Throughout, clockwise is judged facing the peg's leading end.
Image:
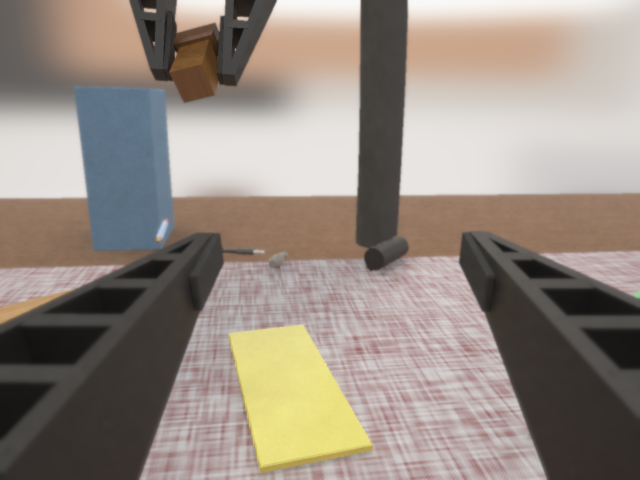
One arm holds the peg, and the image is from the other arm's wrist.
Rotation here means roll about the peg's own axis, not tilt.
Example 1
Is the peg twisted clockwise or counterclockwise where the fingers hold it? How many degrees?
19° counterclockwise
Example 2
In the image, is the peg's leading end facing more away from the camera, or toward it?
toward
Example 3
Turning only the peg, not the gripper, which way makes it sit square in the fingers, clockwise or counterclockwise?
clockwise
